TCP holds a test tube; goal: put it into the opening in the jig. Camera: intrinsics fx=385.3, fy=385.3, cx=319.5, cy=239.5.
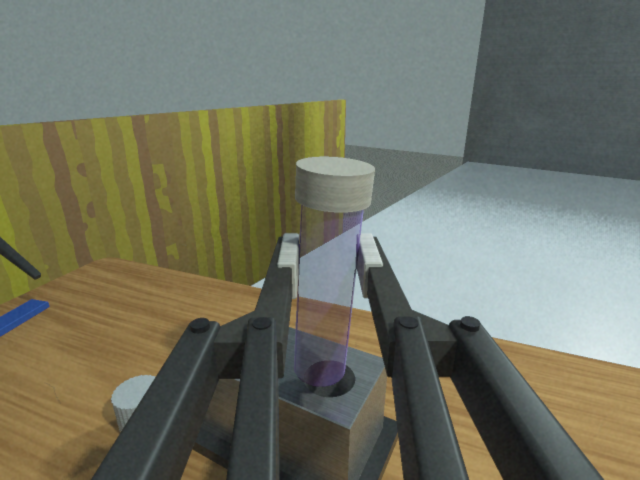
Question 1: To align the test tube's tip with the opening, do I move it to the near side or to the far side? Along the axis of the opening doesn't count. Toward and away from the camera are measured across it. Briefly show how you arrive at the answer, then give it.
Bottom at (319, 368), opening at (329, 377)
Gap along the axis ≈ 7.7 mm
Pushed straight in, it lands at (319, 382)
Its miss has a component of 4.8 px to the near side
Scale that way ≈ 1.59 px/mm
Offset = 4.8 / 1.59 = 3.0 mm
Answer: far side
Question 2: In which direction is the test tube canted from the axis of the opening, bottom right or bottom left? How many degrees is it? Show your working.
Bottom at (319, 368)
50 mm back along its center line: (327, 269)
If it were straight, that would be at (319, 268)
The difference has a component of 8.0 px right
At about 2.55 px/mm, that's 8.0 / 2.55 = 3.1 mm
Its back end leans asin(3.1 / 50) = 4° that way, so its bottom points left
Answer: left, 4 deg
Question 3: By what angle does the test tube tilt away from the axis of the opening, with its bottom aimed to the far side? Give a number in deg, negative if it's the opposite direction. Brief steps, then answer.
Bottom at (319, 368)
50 mm back along its center line: (327, 269)
If it were straight, that would be at (319, 268)
The difference has a component of 1.5 px to the near side
At about 1.16 px/mm, that's 1.5 / 1.16 = 1.3 mm
Its back end leans asin(1.3 / 50) = 1° that way, so its bottom points to the far side
Answer: 1
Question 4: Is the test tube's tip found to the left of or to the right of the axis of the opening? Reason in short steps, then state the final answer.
Bottom at (319, 368), opening at (329, 377)
Gap along the axis ≈ 7.7 mm
Pushed straight in, it lands at (319, 382)
Its miss has a component of 10.1 px left
Scale that way ≈ 2.2 px/mm
Offset = 10.1 / 2.2 = 4.6 mm
Answer: left
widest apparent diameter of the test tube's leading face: 46 px
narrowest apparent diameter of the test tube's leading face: 33 px
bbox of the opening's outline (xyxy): [303, 360, 355, 397]
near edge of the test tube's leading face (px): (318, 386)
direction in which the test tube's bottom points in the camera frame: [-0.06, 0.91, 0.41]
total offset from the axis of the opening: 5.5 mm
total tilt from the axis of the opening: 4 deg
